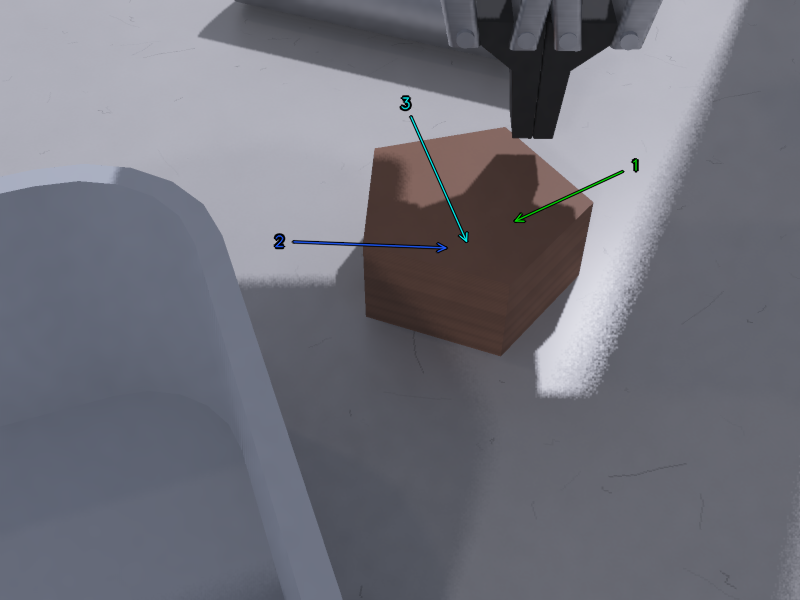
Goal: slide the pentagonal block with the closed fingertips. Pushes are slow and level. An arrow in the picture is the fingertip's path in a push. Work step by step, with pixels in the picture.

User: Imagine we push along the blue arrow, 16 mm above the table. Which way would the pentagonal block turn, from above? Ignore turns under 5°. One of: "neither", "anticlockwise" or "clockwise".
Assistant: Center of mass: (466, 235)
Path: (293, 241) to (445, 247)
Looking along the push, its line passes 7 mm right of the center of mass.
Pushing on the right turns it counterclockwise.
Answer: anticlockwise
